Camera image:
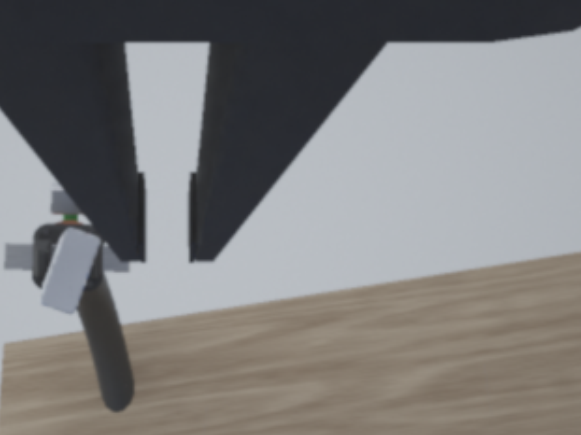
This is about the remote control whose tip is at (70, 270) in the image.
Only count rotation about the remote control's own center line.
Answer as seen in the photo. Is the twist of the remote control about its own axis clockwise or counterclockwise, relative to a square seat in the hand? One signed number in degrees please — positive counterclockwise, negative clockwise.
-18

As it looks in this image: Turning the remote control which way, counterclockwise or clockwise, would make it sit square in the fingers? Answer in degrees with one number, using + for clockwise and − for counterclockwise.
-18

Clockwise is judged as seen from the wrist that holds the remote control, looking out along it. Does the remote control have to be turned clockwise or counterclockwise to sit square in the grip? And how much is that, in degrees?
18° clockwise

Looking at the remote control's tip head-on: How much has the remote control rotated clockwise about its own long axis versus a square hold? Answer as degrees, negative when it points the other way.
18
